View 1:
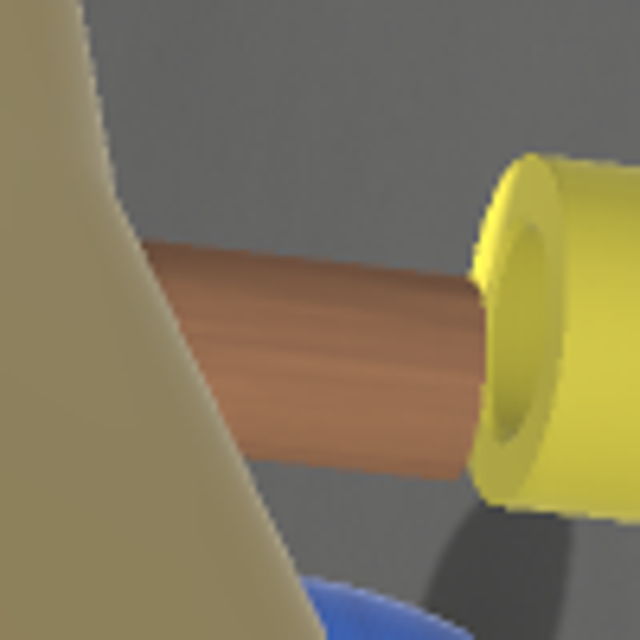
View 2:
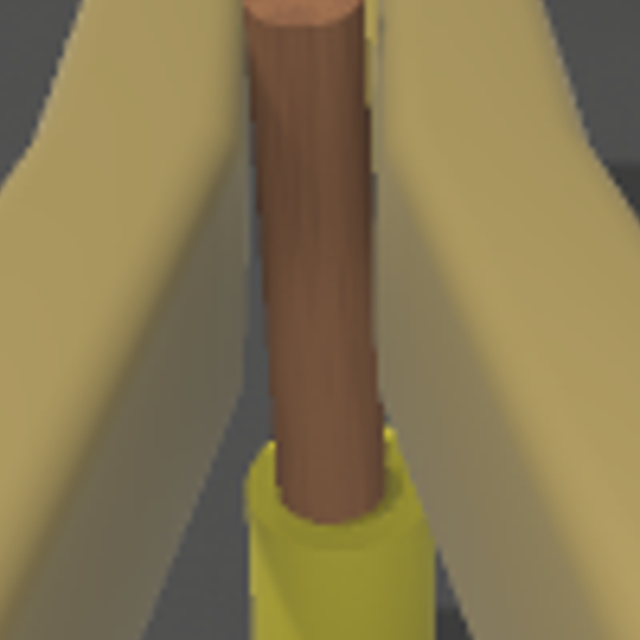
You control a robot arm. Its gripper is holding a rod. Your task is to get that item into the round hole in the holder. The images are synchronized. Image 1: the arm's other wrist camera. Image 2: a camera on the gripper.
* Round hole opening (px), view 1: (512, 329)
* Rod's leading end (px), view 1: (460, 378)
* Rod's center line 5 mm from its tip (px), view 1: (321, 363)
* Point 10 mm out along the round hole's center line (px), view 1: (241, 296)
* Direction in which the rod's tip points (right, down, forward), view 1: [0.99, 0.12, 0.11]
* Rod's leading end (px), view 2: (332, 486)
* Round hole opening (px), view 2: (341, 483)
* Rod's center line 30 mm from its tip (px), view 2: (309, 99)
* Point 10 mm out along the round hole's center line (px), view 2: (338, 366)
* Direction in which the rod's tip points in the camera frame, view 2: [0.04, 0.88, 0.47]
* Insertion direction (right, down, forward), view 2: [0.01, 0.87, 0.49]
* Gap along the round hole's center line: 0.2 cm
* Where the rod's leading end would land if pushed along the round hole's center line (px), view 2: (332, 513)
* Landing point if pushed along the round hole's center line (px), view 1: (523, 386)
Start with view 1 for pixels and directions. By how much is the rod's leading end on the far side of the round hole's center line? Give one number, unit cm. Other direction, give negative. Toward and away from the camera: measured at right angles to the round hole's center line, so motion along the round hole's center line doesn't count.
-0.2
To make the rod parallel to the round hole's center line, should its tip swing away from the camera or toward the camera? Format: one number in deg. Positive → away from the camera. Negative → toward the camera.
+2
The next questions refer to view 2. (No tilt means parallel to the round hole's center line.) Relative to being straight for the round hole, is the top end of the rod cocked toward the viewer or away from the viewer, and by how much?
Away from the viewer, 2°
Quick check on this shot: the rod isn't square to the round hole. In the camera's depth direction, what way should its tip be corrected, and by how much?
Away from the camera, 2°
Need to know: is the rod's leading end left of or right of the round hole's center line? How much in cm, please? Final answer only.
Left, 0.1 cm
